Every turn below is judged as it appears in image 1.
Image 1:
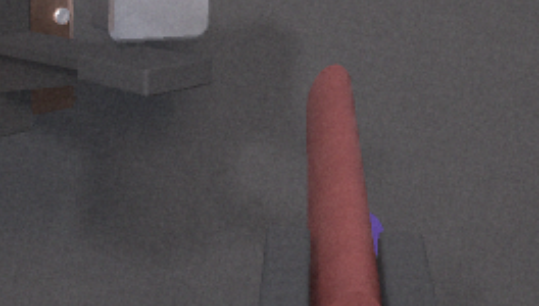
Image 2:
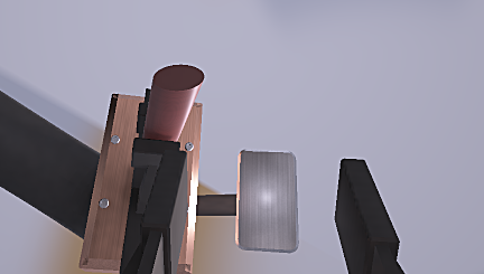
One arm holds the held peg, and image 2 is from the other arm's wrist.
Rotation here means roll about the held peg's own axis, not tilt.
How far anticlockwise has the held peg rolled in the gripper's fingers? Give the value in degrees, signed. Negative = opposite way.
-12

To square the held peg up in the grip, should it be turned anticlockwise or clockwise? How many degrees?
12° anticlockwise
